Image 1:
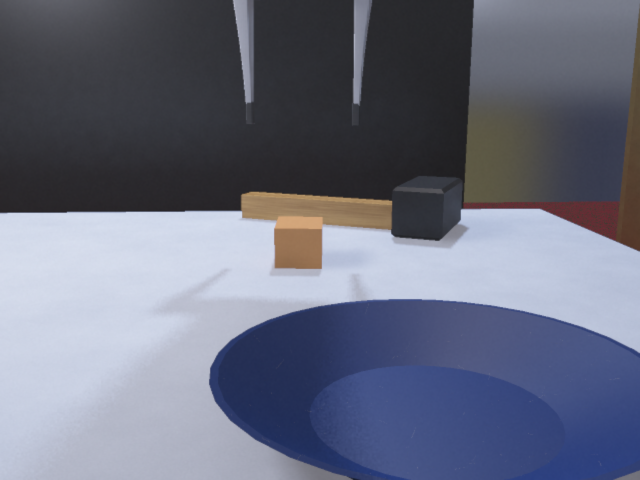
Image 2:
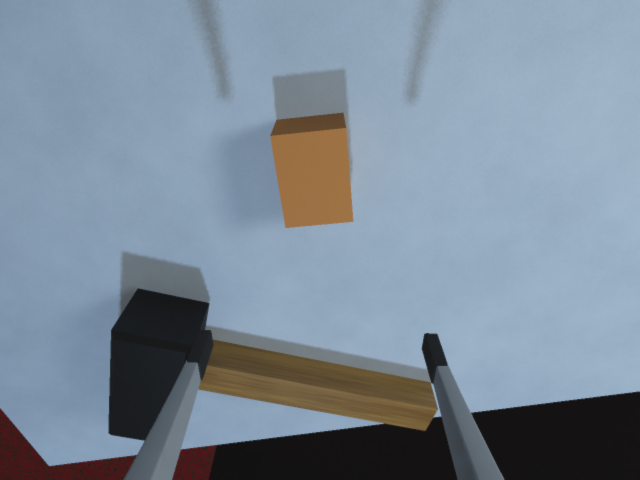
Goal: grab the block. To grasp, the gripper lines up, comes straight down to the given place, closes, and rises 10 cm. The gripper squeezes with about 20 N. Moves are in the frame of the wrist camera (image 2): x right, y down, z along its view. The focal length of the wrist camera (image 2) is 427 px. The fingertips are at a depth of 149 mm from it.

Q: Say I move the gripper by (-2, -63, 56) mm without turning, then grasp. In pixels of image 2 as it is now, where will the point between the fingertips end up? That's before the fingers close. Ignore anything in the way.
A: (313, 179)

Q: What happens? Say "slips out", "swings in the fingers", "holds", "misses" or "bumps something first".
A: holds

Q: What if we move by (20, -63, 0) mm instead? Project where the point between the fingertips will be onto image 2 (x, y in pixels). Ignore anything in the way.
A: (376, 159)

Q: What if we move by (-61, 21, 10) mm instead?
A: (153, 390)
